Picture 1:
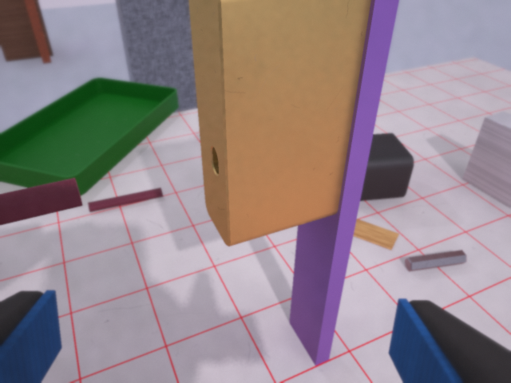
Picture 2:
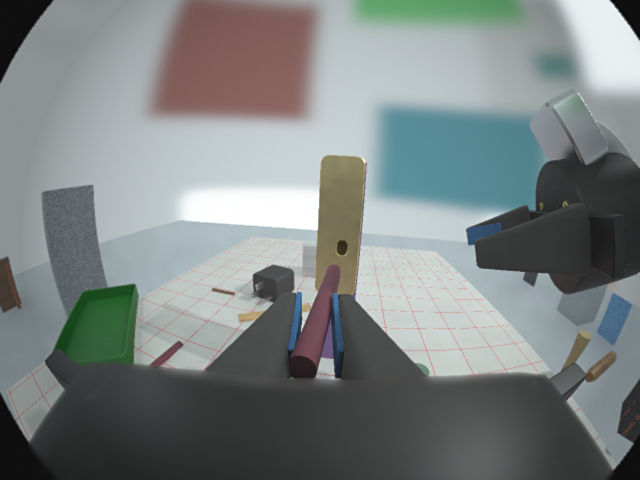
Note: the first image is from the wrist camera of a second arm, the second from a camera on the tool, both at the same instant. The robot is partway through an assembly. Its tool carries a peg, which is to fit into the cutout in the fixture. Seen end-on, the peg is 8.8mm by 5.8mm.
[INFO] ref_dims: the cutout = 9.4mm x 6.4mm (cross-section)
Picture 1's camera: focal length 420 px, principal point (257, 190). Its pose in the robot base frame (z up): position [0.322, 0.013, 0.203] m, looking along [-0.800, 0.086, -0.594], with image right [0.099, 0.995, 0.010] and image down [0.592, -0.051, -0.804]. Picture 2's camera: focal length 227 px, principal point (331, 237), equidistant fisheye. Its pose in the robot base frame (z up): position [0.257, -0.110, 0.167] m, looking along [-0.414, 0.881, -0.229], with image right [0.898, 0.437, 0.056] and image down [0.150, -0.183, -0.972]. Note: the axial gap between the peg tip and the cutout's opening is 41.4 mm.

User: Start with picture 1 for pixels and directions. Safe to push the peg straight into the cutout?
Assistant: Yes. It's lined up and straight, so slide it straight in.
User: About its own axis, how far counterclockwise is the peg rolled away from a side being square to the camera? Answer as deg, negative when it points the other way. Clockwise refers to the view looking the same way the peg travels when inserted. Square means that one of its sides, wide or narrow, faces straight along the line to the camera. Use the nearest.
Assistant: -34
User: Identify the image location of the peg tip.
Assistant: (78, 191)
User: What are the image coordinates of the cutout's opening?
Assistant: (214, 161)
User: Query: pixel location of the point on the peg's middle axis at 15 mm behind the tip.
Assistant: (21, 204)
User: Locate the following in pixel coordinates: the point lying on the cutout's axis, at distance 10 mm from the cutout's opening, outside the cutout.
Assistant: (184, 167)
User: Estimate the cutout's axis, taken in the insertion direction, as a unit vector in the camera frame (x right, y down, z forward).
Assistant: [0.91, -0.24, 0.34]
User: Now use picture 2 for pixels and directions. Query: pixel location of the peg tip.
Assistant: (333, 274)
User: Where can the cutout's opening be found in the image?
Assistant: (341, 248)
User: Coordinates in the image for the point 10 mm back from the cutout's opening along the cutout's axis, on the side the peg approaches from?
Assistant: (340, 253)
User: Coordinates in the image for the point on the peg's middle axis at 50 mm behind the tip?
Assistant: (307, 354)
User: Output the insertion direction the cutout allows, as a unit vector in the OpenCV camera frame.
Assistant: [0.12, -0.22, 0.97]
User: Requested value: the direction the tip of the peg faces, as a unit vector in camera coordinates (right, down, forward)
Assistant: [0.13, -0.22, 0.97]
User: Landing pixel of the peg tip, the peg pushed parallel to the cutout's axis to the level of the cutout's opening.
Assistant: (341, 248)
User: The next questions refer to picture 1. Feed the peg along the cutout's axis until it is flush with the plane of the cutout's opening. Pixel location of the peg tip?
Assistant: (214, 161)
